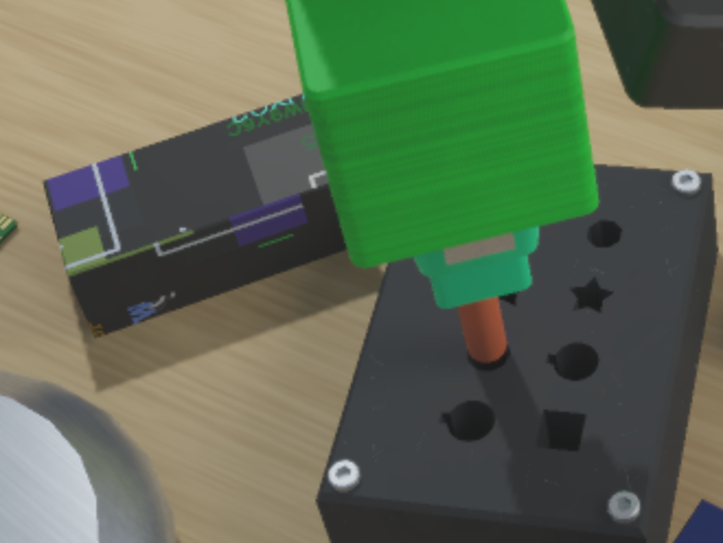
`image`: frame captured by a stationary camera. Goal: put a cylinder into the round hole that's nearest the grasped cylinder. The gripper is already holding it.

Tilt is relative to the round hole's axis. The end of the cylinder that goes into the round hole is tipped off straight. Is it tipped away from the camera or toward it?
away
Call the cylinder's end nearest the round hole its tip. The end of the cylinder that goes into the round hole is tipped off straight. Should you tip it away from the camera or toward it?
toward
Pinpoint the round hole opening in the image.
[488, 352]
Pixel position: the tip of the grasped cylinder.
[486, 344]
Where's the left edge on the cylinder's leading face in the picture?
[467, 348]
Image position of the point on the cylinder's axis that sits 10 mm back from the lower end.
[482, 323]
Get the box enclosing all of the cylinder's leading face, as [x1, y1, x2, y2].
[467, 326, 506, 362]
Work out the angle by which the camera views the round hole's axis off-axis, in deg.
36
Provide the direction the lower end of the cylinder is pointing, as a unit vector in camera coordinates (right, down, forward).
[0.06, 0.59, 0.80]
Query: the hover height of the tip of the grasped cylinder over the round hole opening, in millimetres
3.3
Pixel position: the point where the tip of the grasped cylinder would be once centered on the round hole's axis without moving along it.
[486, 344]
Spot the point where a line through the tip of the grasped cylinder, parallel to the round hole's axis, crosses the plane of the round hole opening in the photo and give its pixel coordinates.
[488, 352]
